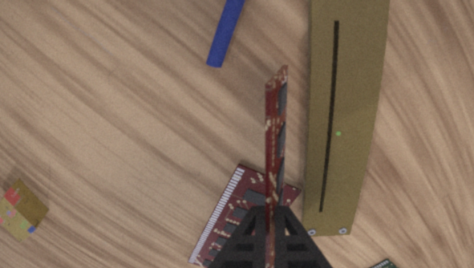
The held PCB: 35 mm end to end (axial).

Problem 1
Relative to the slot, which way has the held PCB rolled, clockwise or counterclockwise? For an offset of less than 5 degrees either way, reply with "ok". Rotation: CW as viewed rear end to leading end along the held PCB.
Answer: ok

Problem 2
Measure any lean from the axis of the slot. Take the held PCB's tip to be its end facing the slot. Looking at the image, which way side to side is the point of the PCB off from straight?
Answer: Right

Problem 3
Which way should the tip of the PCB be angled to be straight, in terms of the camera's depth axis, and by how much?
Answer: Toward the camera, 8°

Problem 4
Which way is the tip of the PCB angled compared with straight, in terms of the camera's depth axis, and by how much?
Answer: Away from the camera, 8°

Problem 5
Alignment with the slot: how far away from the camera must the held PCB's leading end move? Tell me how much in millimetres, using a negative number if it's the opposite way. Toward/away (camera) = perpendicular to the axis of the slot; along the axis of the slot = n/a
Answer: -12

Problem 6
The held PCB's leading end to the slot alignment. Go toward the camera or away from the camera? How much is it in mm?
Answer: Toward, 12 mm
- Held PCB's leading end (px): x=282, y=174
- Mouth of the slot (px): x=329, y=133
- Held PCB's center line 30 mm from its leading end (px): x=270, y=219
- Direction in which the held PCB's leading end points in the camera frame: [0.17, -0.57, 0.80]
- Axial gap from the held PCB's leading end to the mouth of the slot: 6 mm
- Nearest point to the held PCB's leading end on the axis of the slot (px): x=332, y=140
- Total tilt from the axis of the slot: 11 degrees
